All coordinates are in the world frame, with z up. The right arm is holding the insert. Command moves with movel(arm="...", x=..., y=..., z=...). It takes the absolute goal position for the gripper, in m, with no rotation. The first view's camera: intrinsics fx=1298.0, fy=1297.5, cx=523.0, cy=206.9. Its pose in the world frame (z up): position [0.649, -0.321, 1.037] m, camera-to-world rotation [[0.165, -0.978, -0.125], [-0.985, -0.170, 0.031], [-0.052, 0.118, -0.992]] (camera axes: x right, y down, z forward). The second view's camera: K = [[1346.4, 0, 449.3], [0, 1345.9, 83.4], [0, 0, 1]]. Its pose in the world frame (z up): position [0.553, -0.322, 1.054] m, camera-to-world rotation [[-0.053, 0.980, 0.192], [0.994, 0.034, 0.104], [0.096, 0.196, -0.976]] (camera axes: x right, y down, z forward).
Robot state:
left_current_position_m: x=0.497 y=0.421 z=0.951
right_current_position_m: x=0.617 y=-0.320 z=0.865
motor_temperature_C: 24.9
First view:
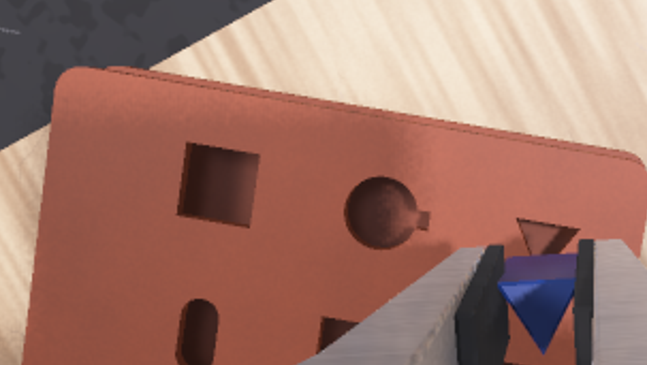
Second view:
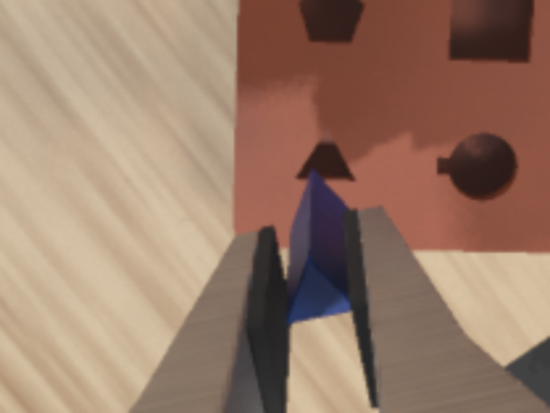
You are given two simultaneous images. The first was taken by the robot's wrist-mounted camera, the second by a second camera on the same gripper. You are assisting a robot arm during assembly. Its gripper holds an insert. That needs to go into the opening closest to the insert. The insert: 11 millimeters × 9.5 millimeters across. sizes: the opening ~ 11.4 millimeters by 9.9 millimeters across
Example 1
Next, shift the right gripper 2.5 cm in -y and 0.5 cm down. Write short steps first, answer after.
Now at x=0.617 y=-0.320 z=0.865
Move by x=0.000 y=-0.025 z=-0.005
x: 0.617 + 0.000 = 0.617
y: -0.320 - 0.025 = -0.345
z: 0.865 - 0.005 = 0.860
Answer: movel(arm="right", x=0.617, y=-0.345, z=0.860)

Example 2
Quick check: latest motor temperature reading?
24.9 C

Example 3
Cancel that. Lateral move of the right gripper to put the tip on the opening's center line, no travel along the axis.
movel(arm="right", x=0.618, y=-0.319, z=0.865)
